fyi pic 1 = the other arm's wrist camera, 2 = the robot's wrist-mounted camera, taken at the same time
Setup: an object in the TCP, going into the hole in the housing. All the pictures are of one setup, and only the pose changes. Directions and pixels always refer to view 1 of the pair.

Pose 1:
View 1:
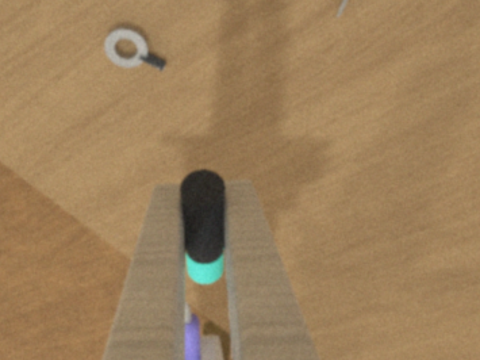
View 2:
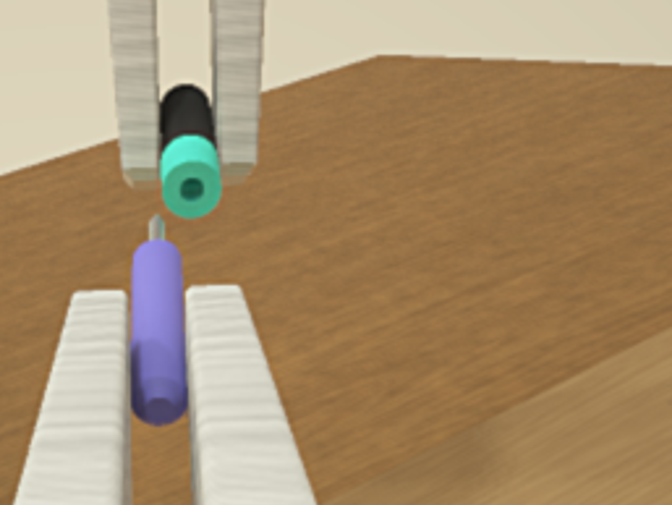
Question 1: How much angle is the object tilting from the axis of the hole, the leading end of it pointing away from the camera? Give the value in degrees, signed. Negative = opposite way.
-1
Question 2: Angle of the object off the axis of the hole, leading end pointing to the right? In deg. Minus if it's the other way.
0
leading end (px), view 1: (186, 302)

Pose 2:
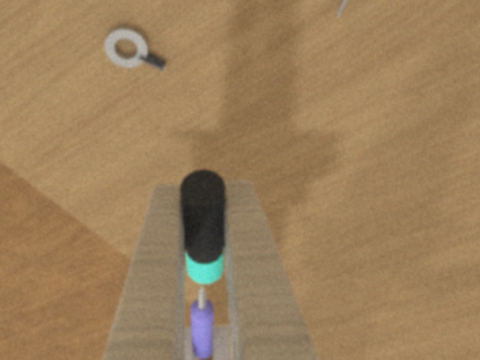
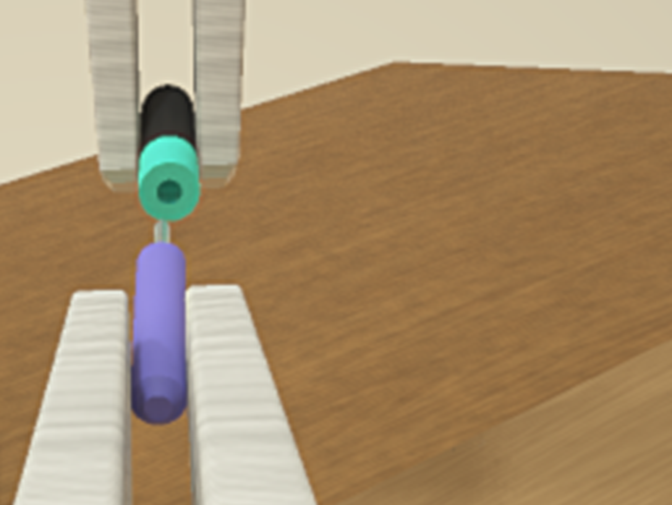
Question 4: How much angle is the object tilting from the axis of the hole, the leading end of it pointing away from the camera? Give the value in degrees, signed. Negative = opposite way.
0
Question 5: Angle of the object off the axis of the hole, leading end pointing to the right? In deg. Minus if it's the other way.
1
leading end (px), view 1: (201, 286)

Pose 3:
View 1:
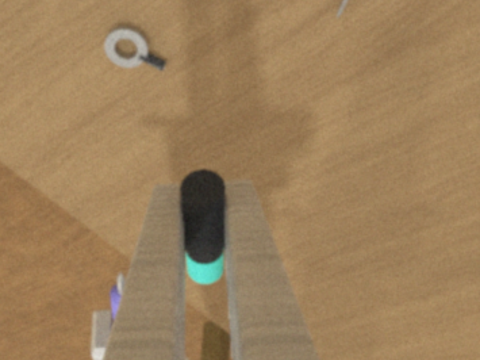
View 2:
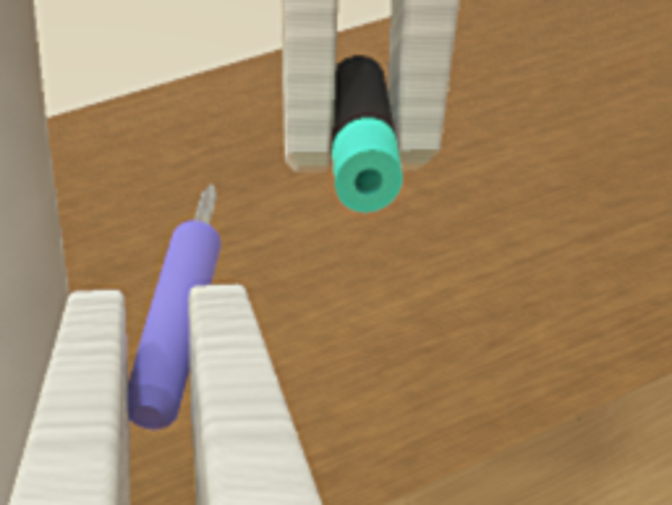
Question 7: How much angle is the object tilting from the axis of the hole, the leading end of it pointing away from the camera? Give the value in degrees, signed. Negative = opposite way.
-5
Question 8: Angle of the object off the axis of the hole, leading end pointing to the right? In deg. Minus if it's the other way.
6
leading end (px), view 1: (120, 272)

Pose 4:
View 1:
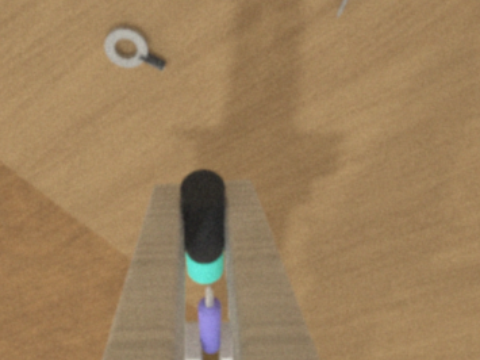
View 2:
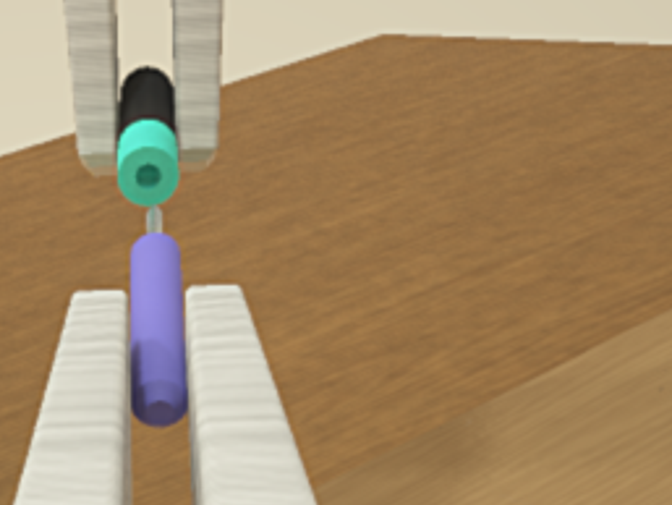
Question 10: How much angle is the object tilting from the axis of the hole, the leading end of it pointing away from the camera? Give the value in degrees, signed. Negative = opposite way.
-2
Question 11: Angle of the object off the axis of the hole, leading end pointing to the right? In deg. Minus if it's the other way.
0
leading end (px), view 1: (209, 285)

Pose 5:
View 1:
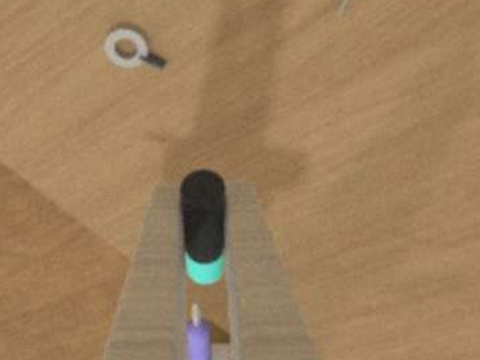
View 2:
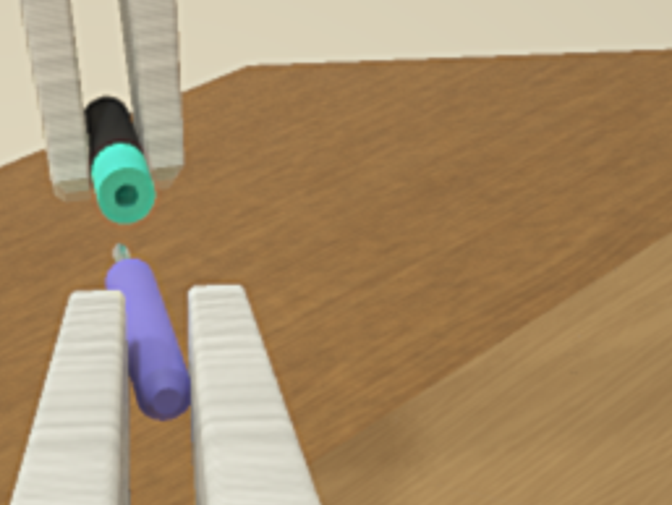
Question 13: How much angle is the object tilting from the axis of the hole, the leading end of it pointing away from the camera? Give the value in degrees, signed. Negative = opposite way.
4
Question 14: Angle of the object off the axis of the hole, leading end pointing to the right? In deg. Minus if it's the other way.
-1
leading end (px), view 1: (195, 302)
